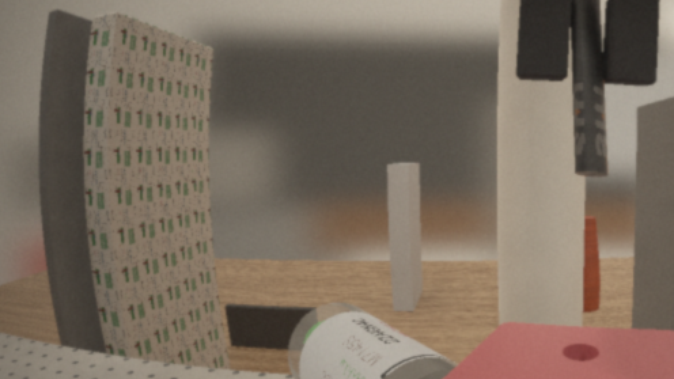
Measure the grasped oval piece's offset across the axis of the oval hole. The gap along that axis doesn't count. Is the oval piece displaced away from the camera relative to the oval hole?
Yes
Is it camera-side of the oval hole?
No.
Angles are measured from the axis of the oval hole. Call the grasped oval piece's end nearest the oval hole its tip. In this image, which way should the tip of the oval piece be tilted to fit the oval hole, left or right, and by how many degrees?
Left, 5.1 degrees
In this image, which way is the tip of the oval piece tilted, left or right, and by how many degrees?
Right, 5.1 degrees
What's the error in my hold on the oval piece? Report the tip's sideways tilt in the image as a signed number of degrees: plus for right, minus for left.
5.1°
